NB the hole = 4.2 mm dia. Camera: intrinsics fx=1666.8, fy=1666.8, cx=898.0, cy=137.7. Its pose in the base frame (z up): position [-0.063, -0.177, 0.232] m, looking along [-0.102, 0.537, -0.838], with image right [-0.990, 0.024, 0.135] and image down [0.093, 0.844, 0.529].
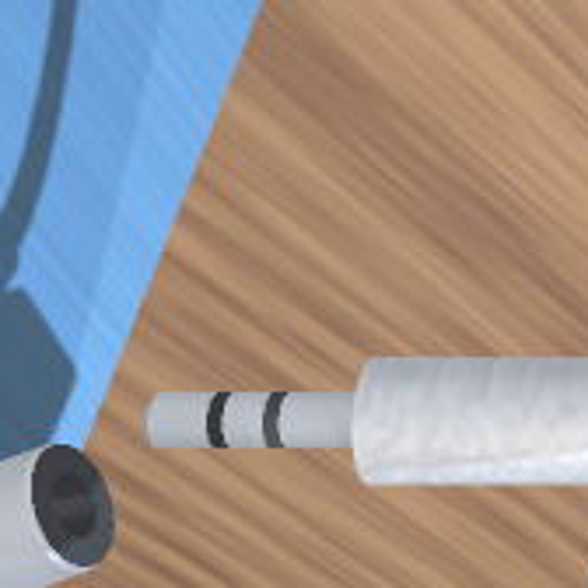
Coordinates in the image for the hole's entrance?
(73, 505)
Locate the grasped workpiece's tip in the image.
(151, 419)
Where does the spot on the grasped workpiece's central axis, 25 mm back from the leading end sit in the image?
(546, 419)
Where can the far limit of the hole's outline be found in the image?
(92, 497)
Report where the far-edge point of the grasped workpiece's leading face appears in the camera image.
(159, 416)
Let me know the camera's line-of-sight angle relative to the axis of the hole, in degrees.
58°
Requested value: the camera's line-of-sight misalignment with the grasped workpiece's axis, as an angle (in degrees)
66°
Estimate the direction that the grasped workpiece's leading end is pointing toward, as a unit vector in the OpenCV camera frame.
[-1.00, 0.00, 0.00]
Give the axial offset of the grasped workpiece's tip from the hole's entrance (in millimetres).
4.6 mm
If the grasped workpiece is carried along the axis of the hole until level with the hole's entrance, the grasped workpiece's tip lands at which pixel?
(85, 444)
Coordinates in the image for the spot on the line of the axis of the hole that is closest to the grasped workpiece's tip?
(141, 480)
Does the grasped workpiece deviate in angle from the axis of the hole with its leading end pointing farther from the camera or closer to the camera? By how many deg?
closer, 4°
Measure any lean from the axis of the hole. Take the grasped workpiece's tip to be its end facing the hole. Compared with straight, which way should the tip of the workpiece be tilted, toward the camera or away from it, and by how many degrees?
Away from the camera, 4°
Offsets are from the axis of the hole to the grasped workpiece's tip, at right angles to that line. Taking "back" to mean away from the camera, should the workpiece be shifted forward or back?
forward
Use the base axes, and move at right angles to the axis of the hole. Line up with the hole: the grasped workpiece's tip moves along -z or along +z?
+z
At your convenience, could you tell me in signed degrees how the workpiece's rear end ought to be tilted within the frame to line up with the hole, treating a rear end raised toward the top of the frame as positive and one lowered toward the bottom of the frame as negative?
+20°
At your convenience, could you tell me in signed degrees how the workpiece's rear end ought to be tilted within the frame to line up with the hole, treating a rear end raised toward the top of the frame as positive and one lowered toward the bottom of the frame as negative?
+20°
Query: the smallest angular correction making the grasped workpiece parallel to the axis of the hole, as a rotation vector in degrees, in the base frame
[2, -8, 19]
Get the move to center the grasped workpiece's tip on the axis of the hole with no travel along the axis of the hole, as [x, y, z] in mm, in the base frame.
[-0.3, 0.9, 4.6]
